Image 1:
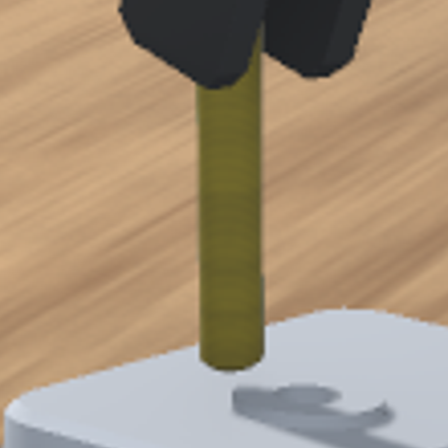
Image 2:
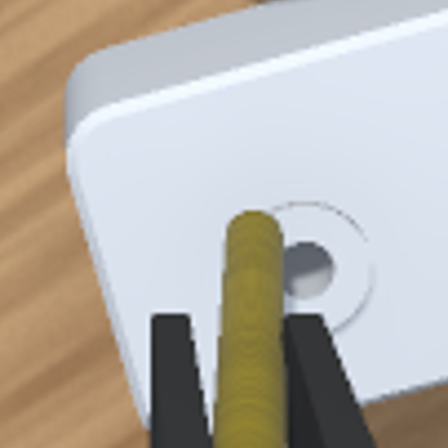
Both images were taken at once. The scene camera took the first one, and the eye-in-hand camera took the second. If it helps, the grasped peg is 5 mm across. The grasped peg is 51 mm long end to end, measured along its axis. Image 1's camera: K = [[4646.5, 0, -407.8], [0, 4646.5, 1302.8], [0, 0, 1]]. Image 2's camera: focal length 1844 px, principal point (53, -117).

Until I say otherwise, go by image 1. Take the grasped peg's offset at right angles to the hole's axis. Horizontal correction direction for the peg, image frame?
right
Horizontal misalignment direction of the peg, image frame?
left
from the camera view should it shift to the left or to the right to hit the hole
to the right
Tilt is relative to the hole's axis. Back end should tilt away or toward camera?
away
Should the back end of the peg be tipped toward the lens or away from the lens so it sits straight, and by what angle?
Away from the lens, 4°
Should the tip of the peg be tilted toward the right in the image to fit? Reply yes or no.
no
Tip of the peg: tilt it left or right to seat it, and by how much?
Left by 5°
